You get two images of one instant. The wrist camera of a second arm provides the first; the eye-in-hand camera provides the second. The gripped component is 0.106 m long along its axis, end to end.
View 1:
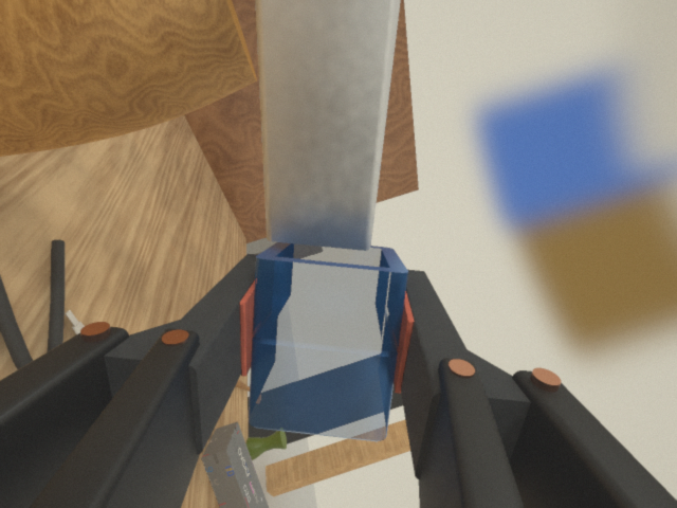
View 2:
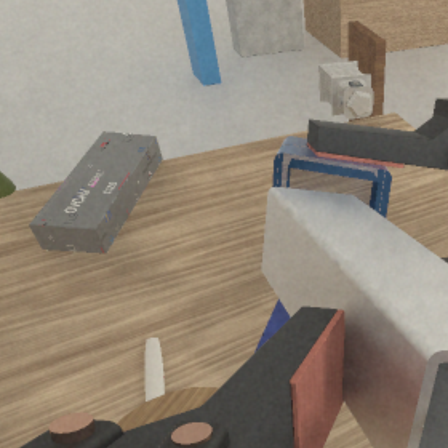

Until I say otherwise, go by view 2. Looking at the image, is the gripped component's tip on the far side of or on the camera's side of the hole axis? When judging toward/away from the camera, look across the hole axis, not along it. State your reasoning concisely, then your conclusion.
View 2: leading end at (309, 234), hole at (329, 218)
View 1: leading end at (324, 224), hole at (335, 252)
Let g be the gap along the axis, d the offset away from view 2's camera, and s the offset to the right in view 2
s ≈ -6.4 mm
In view 2 it looks 5.5 mm out along the axis: 0.25 g + 0.97 d + 0.06 s = 5.5
In view 1 it looks 8.5 mm out along the axis: 0.98 g - 0.18 s = 8.5
Solving: g = 7.5 mm, d = 4.1 mm
Answer: far side

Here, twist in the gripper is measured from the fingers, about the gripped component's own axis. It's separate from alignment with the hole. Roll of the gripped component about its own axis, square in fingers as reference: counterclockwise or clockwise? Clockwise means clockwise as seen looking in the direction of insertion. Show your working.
Across its leading end, its midline runs from (305, 275) to (315, 190)
Square in the fingers, that would run from (312, 275) to (306, 190)
So it's rolled about 11° clockwise
Answer: clockwise

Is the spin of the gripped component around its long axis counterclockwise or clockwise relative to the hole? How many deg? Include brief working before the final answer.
Across its leading end, its midline runs from (305, 275) to (315, 190)
Matched to the hole, that would run from (306, 275) to (314, 190)
So it's rolled about 1° clockwise
Answer: clockwise, 1°

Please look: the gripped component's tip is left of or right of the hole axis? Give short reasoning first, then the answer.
Leading end at (309, 234), hole at (329, 218)
Gap along the axis ≈ 7.5 mm
Pushed straight in, it lands at (310, 228)
Its miss has a component of 18.7 px left
Scale that way ≈ 2.93 px/mm
Offset = 18.7 / 2.93 = 6.4 mm
Answer: left

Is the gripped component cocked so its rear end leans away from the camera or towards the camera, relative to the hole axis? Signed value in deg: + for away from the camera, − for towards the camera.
2

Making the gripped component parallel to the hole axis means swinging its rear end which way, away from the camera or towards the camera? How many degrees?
towards, 2°

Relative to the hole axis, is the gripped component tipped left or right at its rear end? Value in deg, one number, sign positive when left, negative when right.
-19
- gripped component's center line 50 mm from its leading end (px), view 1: (332, 39)
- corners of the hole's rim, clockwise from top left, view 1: (274, 256), (294, 240), (381, 248), (390, 267)
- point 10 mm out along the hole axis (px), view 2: (329, 226)
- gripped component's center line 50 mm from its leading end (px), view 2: (366, 294)
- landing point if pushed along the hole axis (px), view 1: (322, 247)
